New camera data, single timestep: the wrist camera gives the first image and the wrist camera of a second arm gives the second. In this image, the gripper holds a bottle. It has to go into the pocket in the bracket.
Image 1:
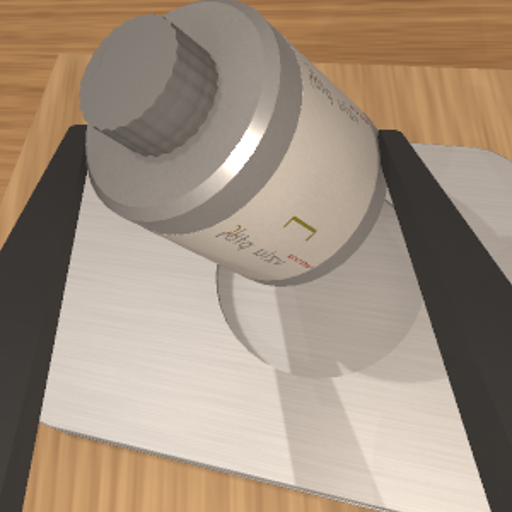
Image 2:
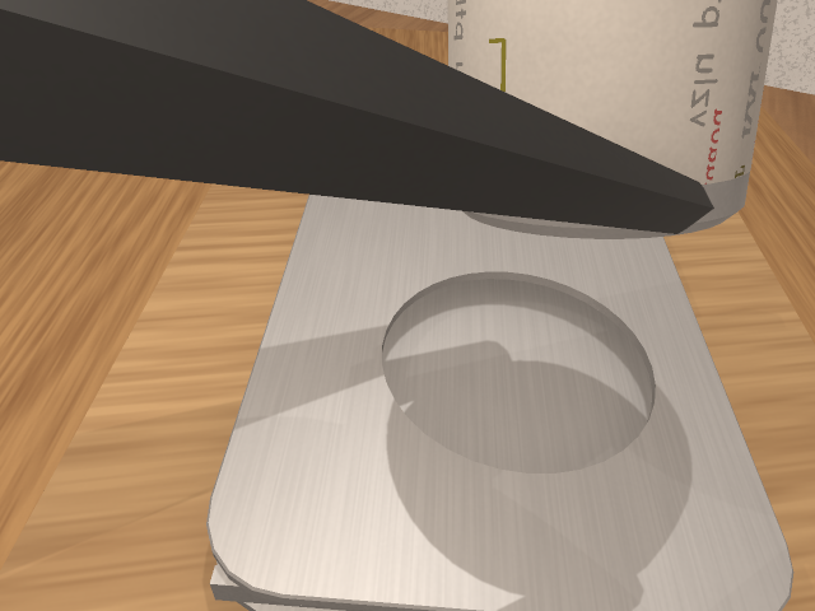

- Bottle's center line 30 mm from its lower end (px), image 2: (602, 12)
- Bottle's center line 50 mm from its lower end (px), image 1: (162, 95)
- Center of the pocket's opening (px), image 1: (316, 270)
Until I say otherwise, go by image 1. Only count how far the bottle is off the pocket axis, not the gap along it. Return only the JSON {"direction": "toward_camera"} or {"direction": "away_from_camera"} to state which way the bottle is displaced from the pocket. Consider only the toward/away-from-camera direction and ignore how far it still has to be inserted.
{"direction": "away_from_camera"}
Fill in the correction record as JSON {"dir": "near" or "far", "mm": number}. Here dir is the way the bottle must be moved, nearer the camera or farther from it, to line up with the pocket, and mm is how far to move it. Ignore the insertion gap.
{"dir": "near", "mm": 5.9}
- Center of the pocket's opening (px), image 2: (516, 356)
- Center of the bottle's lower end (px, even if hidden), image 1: (297, 189)
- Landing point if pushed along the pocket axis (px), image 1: (317, 248)
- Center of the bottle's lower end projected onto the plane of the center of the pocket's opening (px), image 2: (546, 356)
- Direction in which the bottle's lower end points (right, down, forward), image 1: [0.61, 0.42, 0.68]
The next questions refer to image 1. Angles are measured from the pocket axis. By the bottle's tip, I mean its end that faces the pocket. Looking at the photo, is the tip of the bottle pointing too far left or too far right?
It's pointing too far right.
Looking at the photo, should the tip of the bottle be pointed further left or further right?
It should be pointed further left.
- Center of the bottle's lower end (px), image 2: (588, 205)
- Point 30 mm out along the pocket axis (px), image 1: (300, 227)
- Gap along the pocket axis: 37.4 mm
